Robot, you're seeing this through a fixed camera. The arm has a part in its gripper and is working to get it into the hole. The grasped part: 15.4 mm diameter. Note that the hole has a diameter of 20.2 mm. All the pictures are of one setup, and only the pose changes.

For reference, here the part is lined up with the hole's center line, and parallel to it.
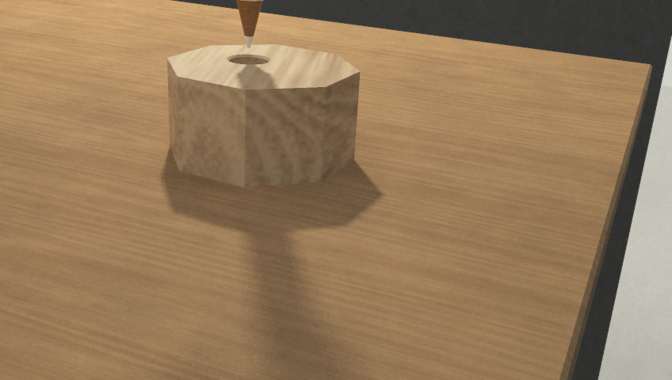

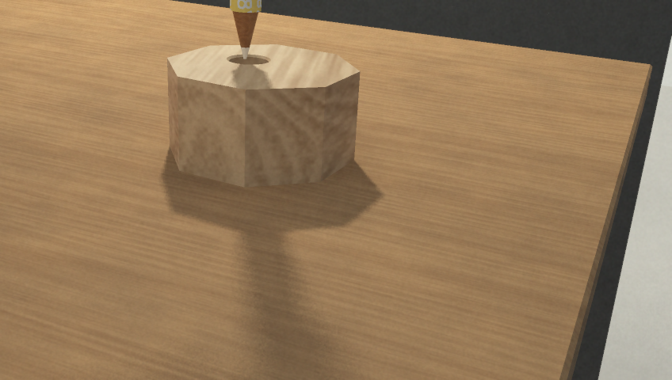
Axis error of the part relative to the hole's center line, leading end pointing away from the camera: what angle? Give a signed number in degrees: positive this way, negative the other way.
0
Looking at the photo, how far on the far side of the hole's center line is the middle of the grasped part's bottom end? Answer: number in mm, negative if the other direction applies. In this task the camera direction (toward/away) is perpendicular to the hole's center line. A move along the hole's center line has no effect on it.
-1.1
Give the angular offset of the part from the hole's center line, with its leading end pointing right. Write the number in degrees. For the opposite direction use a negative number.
0
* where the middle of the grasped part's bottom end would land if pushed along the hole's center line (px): [245, 59]

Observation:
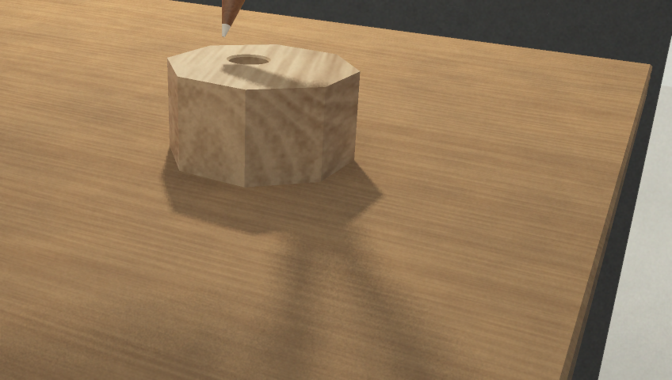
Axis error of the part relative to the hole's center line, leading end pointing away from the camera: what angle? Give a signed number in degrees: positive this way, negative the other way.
-31
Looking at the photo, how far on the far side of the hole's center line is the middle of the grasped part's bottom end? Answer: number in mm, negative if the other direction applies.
-1.4
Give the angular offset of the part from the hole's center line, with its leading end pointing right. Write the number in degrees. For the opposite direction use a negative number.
-13
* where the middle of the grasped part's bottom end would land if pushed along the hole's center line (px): [223, 59]

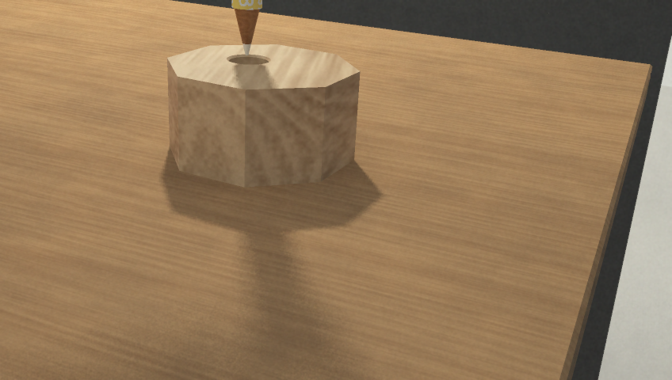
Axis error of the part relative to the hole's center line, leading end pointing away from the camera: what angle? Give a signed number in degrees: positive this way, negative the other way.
0
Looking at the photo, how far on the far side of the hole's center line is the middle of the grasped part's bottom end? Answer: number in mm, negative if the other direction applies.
8.6
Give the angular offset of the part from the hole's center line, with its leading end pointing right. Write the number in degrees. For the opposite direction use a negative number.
0
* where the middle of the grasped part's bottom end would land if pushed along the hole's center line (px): [246, 55]

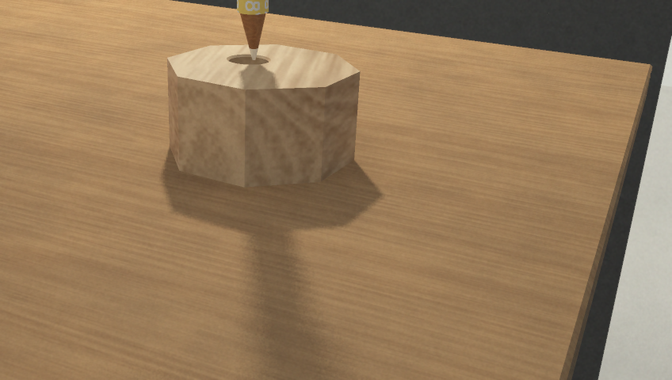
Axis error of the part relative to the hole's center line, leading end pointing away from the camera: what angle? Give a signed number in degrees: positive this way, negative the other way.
2
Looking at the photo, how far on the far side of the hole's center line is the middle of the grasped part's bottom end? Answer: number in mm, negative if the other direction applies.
-1.4
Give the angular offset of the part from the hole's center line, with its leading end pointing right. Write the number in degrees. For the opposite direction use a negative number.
2
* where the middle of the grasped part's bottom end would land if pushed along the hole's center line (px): [253, 60]

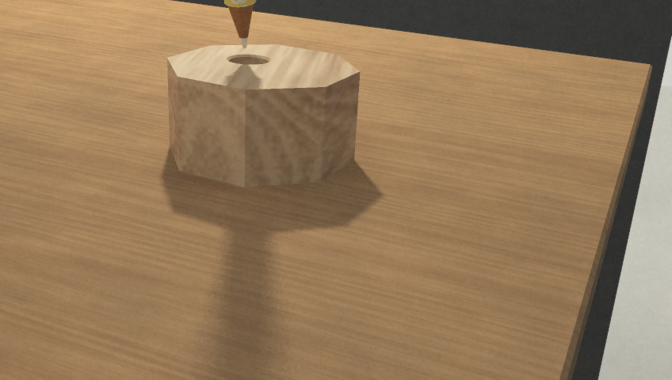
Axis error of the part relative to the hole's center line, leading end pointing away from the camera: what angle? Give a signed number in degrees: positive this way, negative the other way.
12
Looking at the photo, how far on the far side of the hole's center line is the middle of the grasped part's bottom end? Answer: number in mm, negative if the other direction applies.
-1.7
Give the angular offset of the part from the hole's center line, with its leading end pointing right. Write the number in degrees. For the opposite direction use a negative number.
5
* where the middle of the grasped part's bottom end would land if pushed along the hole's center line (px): [244, 60]

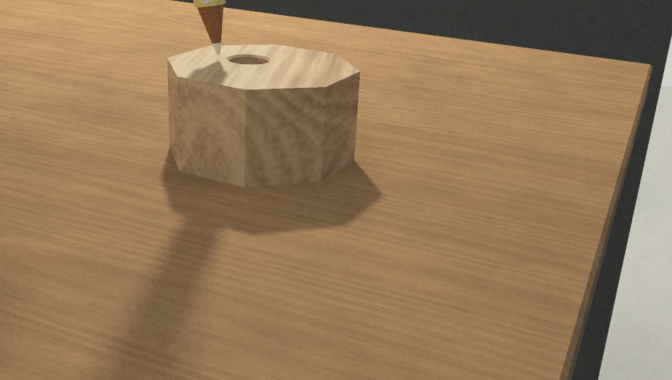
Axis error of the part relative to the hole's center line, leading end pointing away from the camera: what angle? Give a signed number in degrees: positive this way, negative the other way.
-5
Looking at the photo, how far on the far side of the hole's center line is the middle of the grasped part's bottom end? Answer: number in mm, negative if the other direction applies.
-3.7
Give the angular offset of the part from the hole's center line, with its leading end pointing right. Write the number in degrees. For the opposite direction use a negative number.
9
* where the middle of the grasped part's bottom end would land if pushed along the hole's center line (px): [218, 60]

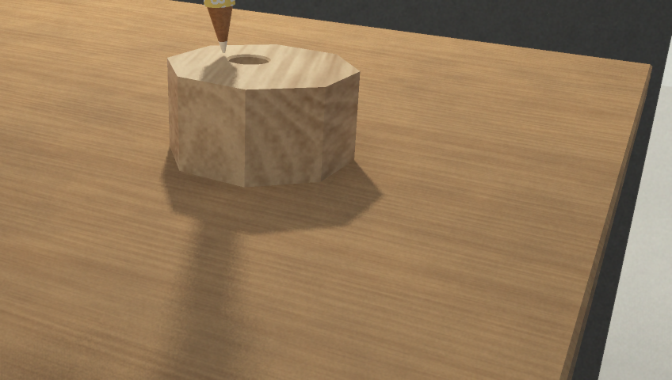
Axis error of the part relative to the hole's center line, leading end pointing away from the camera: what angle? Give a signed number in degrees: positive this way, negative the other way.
2
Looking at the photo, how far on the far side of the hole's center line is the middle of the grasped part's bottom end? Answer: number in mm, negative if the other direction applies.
6.8
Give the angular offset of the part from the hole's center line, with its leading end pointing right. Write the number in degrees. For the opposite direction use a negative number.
5
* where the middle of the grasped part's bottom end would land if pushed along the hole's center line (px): [223, 55]
